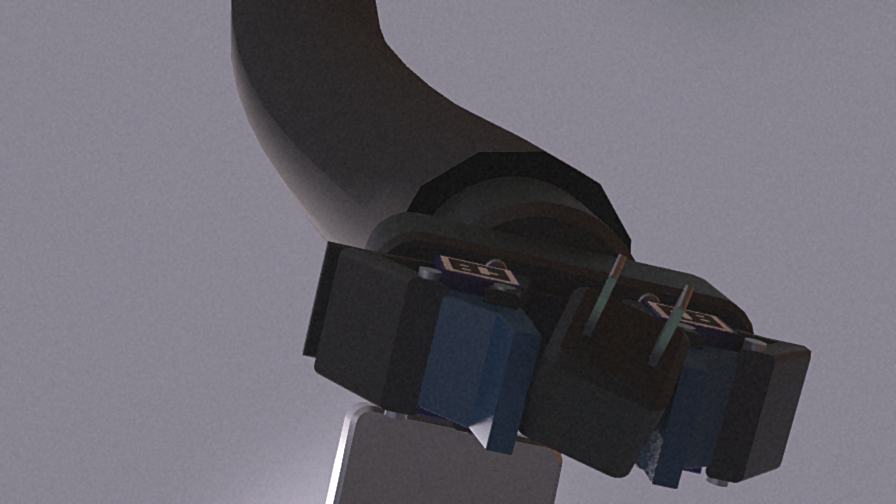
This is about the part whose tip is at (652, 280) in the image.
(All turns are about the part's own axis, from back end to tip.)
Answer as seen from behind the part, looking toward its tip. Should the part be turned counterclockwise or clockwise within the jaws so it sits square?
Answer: clockwise

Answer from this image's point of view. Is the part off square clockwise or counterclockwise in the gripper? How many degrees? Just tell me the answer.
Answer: clockwise, 17°

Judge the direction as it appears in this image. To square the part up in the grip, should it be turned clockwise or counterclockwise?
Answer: counterclockwise

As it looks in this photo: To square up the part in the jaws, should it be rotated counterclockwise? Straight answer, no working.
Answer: yes
